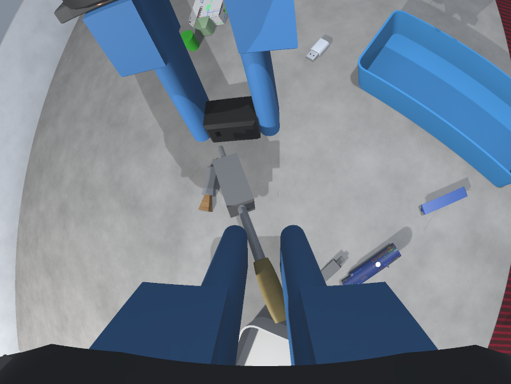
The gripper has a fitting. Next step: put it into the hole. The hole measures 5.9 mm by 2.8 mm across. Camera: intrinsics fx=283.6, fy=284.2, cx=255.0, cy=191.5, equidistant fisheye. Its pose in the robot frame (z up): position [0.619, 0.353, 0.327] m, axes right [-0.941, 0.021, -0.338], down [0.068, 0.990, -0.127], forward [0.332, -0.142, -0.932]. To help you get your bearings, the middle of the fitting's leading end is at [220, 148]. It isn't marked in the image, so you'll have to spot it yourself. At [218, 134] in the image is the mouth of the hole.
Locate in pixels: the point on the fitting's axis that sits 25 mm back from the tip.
[237, 195]

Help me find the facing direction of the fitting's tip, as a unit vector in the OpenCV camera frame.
[-0.33, -0.86, 0.40]

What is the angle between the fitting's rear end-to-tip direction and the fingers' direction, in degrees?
58

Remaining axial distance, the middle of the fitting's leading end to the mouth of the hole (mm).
7.8 mm

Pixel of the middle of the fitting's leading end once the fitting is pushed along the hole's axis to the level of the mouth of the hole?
[222, 134]

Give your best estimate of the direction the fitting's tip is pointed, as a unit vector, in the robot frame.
[0.38, -0.91, -0.15]

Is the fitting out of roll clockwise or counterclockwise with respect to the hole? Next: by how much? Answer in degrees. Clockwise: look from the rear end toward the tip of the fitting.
Hard to tell from this view: somewhere between 16 degrees clockwise and 25 degrees counterclockwise. I'd look again from closer, or from another side.

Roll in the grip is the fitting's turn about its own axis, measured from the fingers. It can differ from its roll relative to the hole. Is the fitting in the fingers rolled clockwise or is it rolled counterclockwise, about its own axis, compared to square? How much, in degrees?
Hard to tell from this view: somewhere between 12 degrees clockwise and 28 degrees counterclockwise. A closer look or another angle would help.

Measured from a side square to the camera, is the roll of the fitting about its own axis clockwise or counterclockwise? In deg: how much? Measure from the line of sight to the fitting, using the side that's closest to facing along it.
Hard to tell from this view: probably between 14 degrees clockwise and 26 degrees counterclockwise. I'd look again from closer, or from another side.

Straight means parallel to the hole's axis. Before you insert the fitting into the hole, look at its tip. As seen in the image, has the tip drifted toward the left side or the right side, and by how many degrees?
The left side, 19 degrees

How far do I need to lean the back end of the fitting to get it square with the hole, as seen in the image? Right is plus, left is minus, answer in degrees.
-19°

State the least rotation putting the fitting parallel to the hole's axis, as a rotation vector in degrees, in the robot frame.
[3, 4, -20]

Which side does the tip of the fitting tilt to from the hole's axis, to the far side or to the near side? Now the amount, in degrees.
8 degrees to the far side

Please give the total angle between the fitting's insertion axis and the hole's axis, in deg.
21
